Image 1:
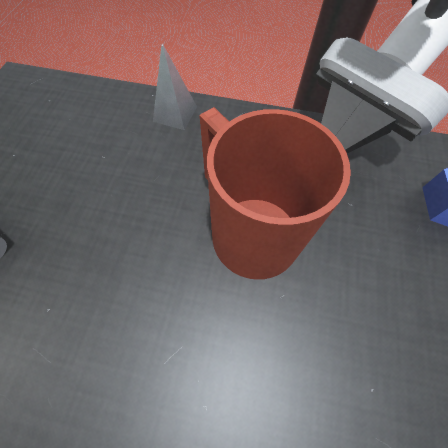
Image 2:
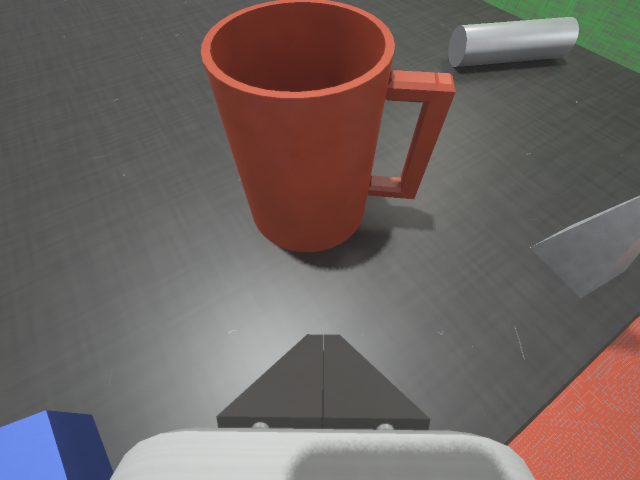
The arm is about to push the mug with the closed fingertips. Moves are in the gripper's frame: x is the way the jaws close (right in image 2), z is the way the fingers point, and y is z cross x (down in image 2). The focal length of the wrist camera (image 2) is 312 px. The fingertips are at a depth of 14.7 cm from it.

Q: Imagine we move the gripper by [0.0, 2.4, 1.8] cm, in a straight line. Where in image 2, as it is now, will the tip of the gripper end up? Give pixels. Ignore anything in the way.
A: [323, 357]

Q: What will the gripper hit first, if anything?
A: The table

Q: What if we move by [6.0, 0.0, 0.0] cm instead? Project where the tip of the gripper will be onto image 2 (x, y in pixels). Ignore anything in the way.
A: [451, 345]
